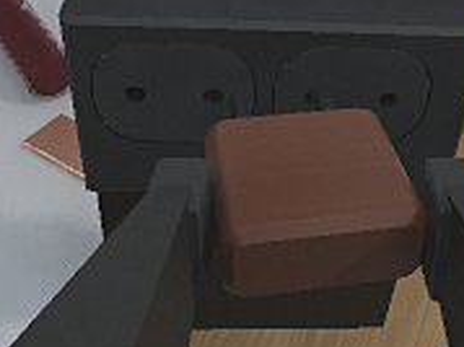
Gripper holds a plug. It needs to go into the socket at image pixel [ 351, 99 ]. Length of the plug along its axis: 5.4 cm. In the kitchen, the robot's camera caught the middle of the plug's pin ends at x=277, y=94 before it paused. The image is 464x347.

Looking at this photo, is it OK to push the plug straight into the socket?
Not yet. Swing the plug's tail end 7.6 degrees left and 6.8 degrees away from the camera, pivoting on its tip. Twist it 2.8 degrees clockwise, as seen from its tail end. Move the plug 17.3 mm right and 11.3 mm away from the camera. Then push it straight in.

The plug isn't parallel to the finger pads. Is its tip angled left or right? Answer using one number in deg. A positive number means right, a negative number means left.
-9.9

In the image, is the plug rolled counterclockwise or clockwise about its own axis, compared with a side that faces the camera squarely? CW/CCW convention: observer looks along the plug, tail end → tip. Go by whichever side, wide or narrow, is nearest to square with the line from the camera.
clockwise
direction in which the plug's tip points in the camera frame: [-0.17, -0.51, 0.84]
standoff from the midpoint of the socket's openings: 7.7 mm
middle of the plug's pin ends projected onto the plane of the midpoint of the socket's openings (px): x=276, y=74
